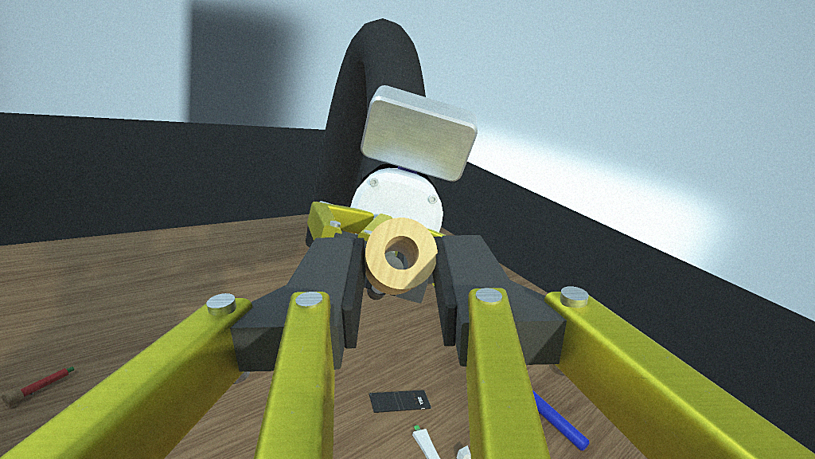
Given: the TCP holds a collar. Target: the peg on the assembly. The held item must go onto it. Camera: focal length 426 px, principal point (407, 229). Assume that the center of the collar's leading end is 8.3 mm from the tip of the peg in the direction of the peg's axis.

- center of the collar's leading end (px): (393, 264)
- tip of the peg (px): (391, 268)
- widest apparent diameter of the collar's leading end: 59 px
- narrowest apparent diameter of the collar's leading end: 58 px
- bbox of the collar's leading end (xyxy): [364, 235, 422, 294]
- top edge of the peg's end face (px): (391, 256)
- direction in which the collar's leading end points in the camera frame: [-0.11, 0.21, 0.97]
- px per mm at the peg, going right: 3.4
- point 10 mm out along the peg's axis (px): (394, 264)
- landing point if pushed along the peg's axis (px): (391, 268)
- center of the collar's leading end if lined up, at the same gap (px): (393, 264)
